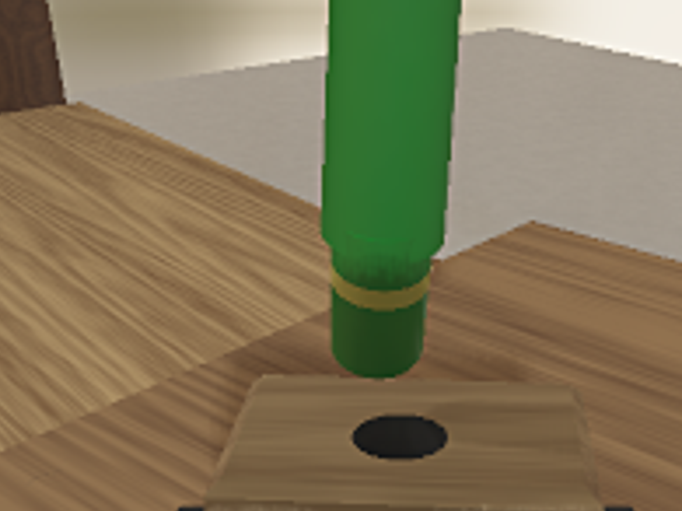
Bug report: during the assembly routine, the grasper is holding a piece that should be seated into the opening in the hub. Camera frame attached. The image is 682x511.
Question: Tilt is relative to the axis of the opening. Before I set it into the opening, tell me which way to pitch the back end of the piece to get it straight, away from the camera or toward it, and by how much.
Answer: Away from the camera by 18°
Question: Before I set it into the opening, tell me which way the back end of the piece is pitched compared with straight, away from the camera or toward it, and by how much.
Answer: Toward the camera by 18°
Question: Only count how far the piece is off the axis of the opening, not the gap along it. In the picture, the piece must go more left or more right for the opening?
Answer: More right
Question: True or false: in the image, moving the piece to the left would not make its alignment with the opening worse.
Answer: False
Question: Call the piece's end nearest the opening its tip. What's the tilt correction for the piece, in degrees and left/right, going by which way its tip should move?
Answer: 3° right
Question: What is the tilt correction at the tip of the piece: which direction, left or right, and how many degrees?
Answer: Right, 3°
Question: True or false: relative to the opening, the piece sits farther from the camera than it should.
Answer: True
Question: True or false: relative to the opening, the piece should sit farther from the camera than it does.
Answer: False
